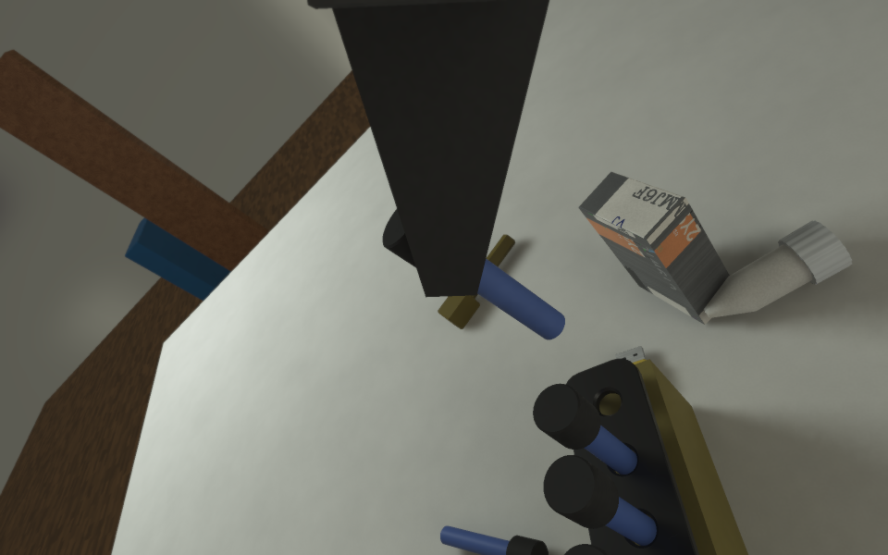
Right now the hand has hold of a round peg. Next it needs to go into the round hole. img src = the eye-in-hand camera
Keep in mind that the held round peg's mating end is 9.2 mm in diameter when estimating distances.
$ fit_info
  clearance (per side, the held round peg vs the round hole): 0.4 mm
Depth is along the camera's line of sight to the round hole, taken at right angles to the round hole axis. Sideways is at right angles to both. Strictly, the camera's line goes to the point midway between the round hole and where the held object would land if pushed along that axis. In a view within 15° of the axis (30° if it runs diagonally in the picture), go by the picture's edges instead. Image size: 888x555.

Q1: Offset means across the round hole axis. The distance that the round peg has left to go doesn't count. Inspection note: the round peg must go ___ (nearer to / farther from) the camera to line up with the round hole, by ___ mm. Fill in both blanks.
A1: Farther from, 7.5 mm
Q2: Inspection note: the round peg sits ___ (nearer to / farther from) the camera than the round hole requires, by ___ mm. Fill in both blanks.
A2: Nearer to, 7.5 mm
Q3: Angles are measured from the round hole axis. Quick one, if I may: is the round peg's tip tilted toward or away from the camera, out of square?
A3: Toward
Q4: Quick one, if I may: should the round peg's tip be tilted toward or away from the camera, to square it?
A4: Away
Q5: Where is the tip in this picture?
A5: (555, 327)
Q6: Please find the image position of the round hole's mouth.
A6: (607, 401)
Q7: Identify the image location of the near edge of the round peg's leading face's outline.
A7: (561, 333)
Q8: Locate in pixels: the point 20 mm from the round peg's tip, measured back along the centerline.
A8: (510, 296)
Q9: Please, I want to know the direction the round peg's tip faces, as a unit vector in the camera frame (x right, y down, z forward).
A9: [0.74, 0.48, 0.48]
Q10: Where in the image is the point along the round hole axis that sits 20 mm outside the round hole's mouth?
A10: (582, 379)
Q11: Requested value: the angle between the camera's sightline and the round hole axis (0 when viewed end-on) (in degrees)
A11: 33
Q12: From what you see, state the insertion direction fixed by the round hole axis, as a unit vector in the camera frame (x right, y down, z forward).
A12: [0.63, 0.53, 0.57]
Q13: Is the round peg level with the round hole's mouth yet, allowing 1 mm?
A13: No
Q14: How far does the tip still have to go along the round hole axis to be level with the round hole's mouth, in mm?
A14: 57.2 mm
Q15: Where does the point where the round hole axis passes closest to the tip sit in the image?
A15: (527, 330)
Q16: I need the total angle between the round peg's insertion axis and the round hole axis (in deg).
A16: 8
